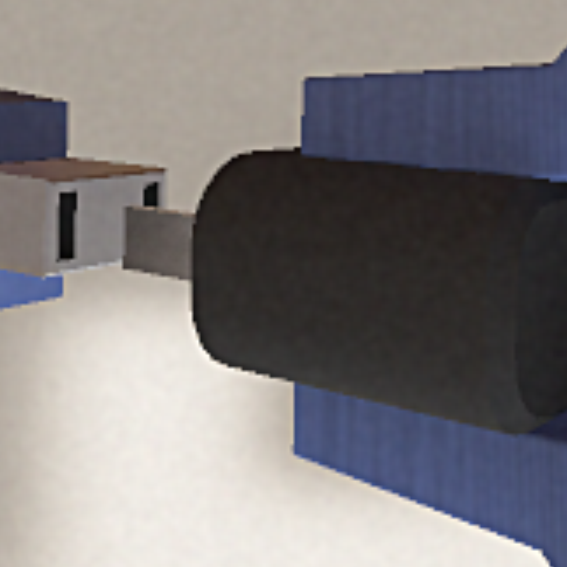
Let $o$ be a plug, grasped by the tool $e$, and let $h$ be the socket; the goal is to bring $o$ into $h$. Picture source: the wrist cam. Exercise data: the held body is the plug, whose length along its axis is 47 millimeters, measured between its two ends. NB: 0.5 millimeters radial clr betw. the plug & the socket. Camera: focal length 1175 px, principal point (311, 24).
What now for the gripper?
It's lined up and straight, so guide it straight in.

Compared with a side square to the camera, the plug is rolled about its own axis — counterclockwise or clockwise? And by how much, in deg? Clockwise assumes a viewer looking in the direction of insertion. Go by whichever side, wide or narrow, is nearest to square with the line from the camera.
Counterclockwise, 12°

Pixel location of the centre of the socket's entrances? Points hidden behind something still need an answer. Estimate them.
(110, 220)

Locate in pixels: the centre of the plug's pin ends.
(169, 229)

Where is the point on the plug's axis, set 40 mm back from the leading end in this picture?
(510, 282)

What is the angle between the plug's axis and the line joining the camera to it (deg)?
47°

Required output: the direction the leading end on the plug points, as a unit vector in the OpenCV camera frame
[-0.80, -0.01, 0.60]

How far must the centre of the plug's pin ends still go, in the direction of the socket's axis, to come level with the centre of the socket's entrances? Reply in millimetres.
9 mm

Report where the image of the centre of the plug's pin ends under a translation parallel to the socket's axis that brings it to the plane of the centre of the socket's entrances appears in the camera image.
(110, 220)

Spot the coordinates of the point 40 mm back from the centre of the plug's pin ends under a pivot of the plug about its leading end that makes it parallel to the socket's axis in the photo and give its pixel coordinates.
(510, 282)

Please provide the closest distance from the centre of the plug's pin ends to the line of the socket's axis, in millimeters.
0 mm
